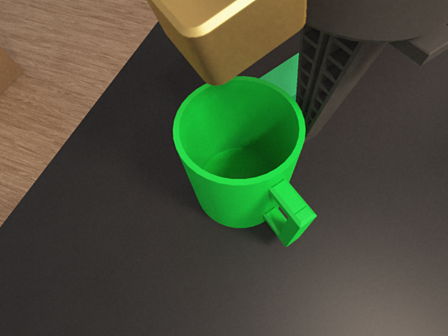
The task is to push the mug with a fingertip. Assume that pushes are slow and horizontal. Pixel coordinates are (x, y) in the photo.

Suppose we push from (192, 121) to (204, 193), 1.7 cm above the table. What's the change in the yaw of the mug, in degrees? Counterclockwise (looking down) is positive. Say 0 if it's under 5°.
36
